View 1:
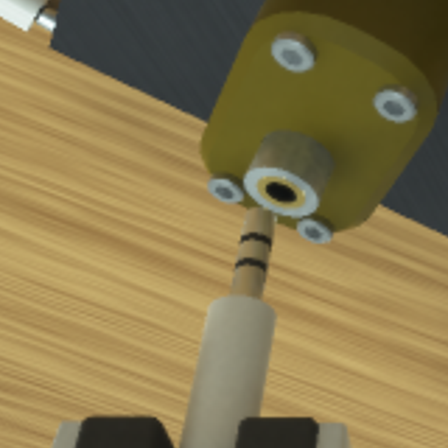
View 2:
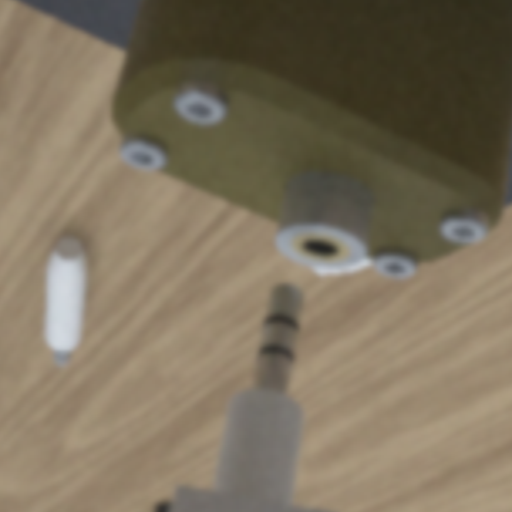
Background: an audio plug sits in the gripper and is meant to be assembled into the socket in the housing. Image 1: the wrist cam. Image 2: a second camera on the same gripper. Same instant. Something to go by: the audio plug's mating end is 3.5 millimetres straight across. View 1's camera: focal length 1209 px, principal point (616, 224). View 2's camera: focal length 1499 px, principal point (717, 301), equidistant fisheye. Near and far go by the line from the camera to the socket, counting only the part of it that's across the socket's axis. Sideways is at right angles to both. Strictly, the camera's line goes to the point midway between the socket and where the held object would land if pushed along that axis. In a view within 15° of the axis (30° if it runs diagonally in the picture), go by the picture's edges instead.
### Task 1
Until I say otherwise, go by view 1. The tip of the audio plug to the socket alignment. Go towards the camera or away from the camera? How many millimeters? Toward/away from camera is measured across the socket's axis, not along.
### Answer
2.2 mm away

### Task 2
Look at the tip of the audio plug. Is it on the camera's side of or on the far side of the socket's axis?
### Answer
Camera's side

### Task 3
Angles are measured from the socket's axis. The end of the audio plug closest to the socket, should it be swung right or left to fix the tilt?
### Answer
It should be swung right.

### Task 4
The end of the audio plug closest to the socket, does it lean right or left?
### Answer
It leans left.
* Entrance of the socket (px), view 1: (281, 192)
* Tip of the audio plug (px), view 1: (262, 213)
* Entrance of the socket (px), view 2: (320, 247)
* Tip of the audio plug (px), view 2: (287, 290)
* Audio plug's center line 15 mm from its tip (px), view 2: (264, 420)
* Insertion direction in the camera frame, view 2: [0.04, -0.90, 0.44]
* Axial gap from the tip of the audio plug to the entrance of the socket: 5.2 mm
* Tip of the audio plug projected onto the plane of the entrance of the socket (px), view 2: (296, 243)
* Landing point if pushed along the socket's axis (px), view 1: (277, 179)
